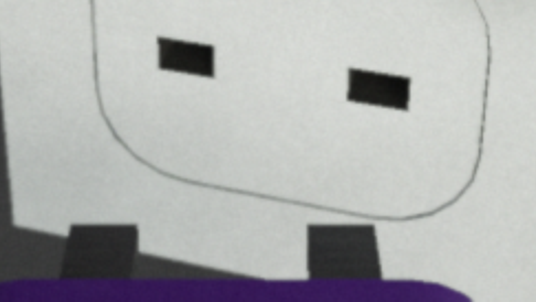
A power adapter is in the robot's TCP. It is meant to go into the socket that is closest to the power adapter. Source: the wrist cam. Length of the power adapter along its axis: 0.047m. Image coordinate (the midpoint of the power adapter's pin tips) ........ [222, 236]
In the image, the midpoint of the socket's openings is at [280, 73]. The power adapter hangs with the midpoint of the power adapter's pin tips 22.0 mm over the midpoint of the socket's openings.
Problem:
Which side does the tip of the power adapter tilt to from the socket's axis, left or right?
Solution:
Left

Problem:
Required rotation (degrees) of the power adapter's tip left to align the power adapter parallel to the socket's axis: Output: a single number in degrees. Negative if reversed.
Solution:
-14

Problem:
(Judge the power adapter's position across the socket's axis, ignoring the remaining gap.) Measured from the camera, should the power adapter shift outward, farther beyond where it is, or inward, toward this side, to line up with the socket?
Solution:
Inward

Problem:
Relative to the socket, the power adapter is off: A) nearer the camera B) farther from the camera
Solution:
B

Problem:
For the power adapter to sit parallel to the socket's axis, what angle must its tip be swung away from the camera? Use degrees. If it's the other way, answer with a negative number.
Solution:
-6

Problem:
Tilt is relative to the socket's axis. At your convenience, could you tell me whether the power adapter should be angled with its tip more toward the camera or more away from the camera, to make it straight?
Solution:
Toward

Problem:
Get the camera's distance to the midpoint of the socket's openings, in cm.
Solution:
12.6 cm

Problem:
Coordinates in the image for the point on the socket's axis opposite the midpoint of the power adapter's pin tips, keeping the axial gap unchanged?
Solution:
[224, 213]

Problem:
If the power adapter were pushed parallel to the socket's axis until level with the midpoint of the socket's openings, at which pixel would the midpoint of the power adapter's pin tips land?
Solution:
[277, 93]

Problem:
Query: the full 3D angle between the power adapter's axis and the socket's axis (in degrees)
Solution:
15
